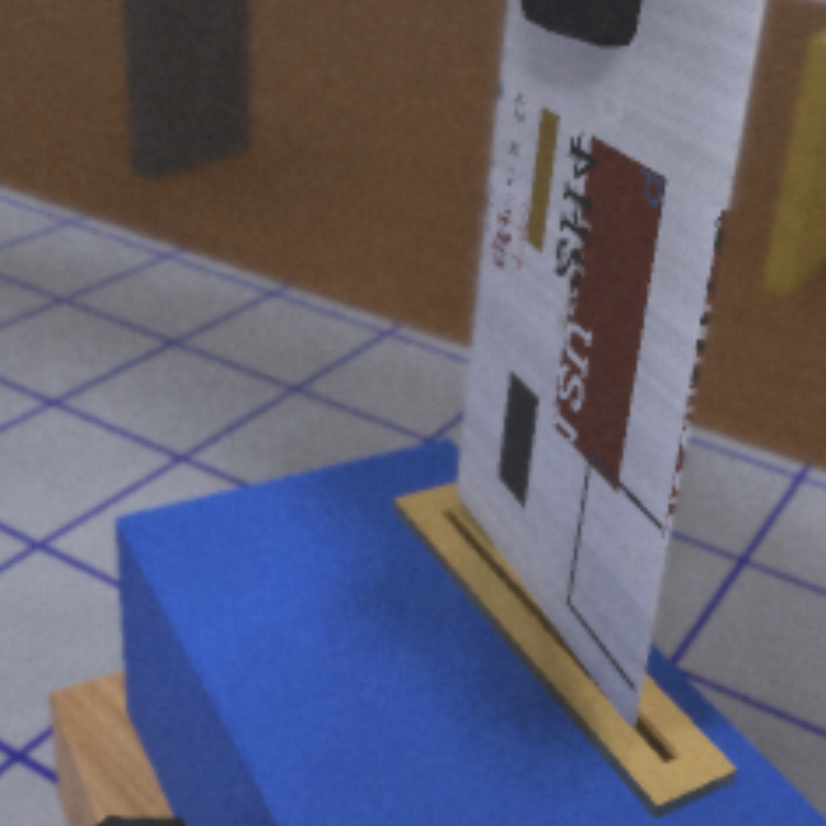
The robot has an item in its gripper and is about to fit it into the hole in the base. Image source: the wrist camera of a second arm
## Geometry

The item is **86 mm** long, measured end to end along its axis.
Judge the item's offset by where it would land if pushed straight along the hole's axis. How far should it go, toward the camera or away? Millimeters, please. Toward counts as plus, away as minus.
+2.2 mm

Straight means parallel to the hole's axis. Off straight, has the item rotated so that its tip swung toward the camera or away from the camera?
Toward the camera

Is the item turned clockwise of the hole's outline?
Yes.

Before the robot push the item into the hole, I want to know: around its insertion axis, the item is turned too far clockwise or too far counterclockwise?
Too far clockwise

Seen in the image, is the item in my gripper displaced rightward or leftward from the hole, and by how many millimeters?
Leftward, 1.7 mm

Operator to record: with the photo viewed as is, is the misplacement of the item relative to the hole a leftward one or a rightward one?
Leftward

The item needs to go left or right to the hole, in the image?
Right
